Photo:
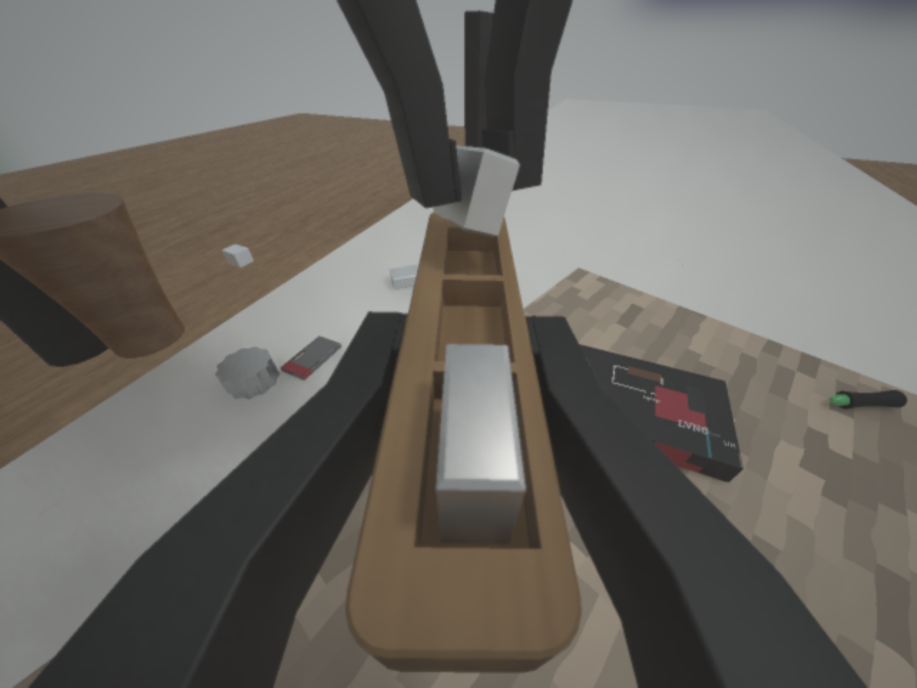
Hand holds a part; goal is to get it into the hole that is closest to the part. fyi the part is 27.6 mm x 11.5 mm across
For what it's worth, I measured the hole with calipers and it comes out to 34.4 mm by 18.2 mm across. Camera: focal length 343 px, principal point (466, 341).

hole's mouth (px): (472, 248)
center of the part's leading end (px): (462, 224)
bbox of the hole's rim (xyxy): [443, 227, 502, 275]
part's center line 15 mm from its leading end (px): (475, 174)
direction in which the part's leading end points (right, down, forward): [-0.27, 0.87, 0.41]
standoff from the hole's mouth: 9 mm
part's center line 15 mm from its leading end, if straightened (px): (462, 174)
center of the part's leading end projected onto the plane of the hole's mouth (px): (461, 250)
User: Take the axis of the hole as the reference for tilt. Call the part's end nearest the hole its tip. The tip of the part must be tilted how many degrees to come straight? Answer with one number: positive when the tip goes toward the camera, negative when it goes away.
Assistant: -17°
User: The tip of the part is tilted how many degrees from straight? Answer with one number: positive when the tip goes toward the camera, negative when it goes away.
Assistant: +17°
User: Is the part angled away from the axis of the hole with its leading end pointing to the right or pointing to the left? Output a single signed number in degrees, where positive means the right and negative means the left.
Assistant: -14
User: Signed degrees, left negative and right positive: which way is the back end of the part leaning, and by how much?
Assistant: +14°
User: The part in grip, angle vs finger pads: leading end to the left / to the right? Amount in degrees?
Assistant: 24 degrees left
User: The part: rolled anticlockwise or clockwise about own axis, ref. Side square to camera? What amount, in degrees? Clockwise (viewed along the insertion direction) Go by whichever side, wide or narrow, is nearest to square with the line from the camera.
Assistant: 25 degrees anticlockwise
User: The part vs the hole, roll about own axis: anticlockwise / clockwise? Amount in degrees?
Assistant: 22 degrees anticlockwise
